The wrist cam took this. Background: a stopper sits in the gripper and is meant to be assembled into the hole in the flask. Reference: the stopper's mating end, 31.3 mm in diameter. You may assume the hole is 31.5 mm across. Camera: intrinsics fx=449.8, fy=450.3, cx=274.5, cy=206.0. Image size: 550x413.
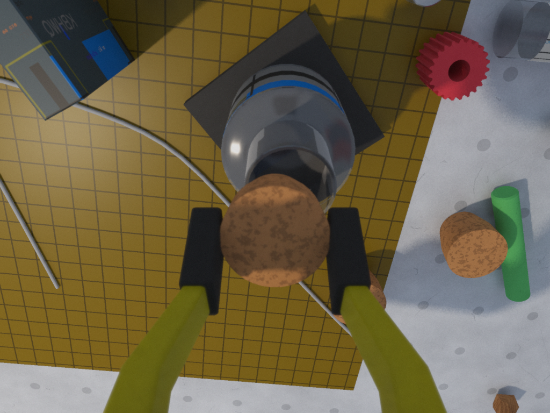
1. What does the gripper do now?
Tilt the stopper's tail end 8° away from the camera, pivoting on its leading end. Shift the stopper 5.8 mm right and 2.1 mm toward the camera. Then slide it straight in.
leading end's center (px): (274, 207)
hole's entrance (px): (290, 189)
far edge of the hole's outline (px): (291, 225)
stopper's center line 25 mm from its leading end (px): (275, 236)
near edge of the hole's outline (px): (289, 149)
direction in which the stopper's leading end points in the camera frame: [0.00, -0.36, 0.93]
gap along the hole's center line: 9.4 mm
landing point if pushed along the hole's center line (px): (274, 194)
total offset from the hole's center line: 6.2 mm
